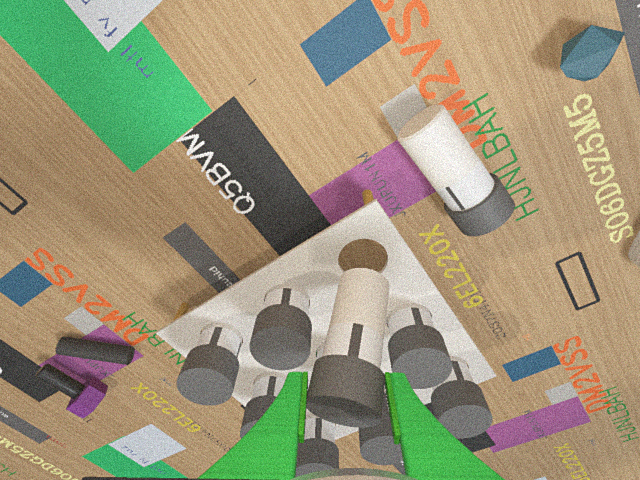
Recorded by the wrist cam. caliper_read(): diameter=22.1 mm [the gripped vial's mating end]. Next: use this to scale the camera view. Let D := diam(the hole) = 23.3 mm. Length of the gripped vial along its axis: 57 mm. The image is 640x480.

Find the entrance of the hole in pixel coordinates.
(363, 260)
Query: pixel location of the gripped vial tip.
(364, 282)
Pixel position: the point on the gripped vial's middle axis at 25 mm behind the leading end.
(356, 331)
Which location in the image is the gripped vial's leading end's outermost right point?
(387, 284)
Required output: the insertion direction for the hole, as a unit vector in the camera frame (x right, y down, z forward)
[0.02, -0.50, 0.86]
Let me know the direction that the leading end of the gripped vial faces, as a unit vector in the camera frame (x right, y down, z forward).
[0.21, -0.71, 0.67]
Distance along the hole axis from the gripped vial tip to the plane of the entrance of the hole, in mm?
13.3 mm
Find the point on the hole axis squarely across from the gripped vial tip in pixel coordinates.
(365, 276)
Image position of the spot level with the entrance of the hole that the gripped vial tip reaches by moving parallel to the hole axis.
(362, 265)
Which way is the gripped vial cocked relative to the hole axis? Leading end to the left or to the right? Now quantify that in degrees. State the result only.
14° right
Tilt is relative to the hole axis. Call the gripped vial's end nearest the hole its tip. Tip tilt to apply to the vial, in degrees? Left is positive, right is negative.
+14°
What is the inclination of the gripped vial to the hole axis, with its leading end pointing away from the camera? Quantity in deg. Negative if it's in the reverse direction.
-15
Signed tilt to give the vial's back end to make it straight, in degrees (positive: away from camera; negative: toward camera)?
-15°
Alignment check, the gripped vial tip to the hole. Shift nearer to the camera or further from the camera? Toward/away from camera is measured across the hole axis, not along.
nearer
